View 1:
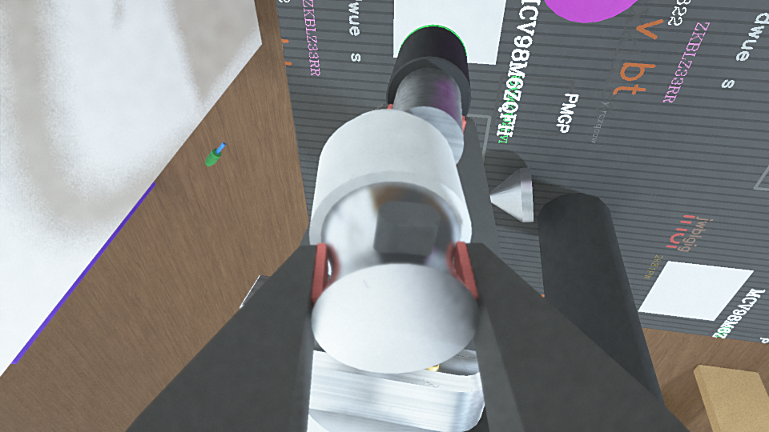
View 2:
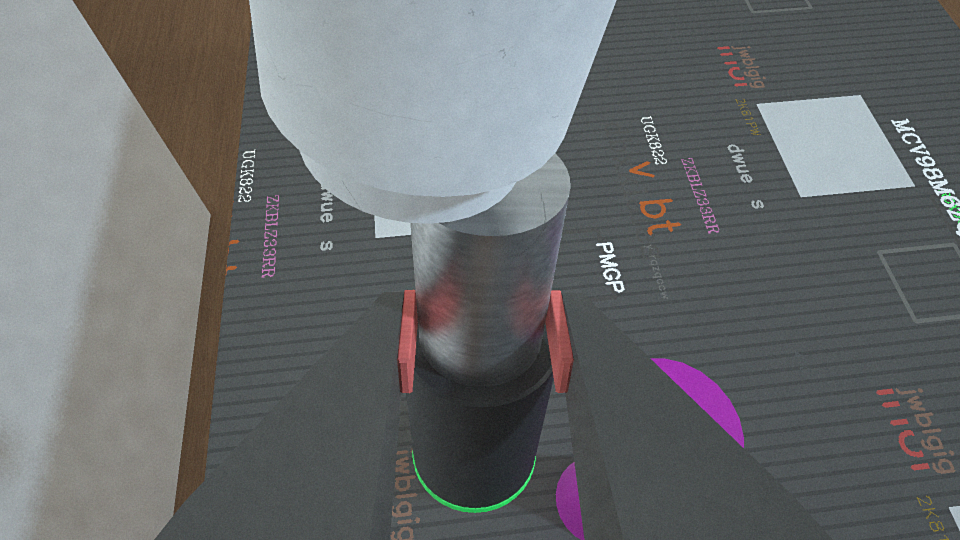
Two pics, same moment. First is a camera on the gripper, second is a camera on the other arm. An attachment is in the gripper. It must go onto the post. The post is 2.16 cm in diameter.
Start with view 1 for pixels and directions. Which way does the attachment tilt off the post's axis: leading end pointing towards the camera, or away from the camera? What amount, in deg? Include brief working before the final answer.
Leading end at [385, 155]
50 mm back along its center line: [394, 299]
If it were straight, that would be at [355, 279]
The difference has a component of 16.3 px away from the camera
At about 4.18 px/mm, that's 16.3 / 4.18 = 3.9 mm
Its tail end leans asin(3.9 / 50) = 4° that way, so its leading end points towards the camera
=> Towards, 4 degrees
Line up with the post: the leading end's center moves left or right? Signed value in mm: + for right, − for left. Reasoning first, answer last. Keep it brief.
Leading end at [385, 155], post at [423, 144]
Gap along the axis ≈ 7.2 mm
Pushed straight on, it lands at [388, 144]
Its miss has a component of 34.6 px left
Scale that way ≈ 3.66 px/mm
Offset = 34.6 / 3.66 = 9.5 mm
=> 9.5
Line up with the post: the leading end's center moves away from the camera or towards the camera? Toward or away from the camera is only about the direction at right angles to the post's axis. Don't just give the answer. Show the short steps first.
View 1: leading end at [385, 155], post at [423, 144]
View 2: leading end at [413, 139], post at [488, 177]
Let g be the gap along the axis, d the offset away from view 1's camera, and s the offset to the right in view 1
s ≈ -9.4 mm
In view 1 it looks 3.8 mm out along the axis: 0.41 g + 0.91 d + 0.08 s = 3.8
In view 2 it looks 4.1 mm out along the axis: 0.76 g - 0.64 d + 0.04 s = 4.1
Solving: g = 7.3 mm, d = 1.7 mm
=> Towards
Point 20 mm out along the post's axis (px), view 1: [420, 179]
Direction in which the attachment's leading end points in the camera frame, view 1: [-0.03, -0.62, 0.78]
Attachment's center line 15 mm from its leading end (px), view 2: [427, 28]
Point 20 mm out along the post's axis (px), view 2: [496, 34]
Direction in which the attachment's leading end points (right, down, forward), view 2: [-0.18, 0.59, 0.79]
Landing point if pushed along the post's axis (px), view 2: [416, 185]
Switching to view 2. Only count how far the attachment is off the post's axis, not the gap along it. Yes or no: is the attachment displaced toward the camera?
Yes
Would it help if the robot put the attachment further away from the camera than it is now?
Yes
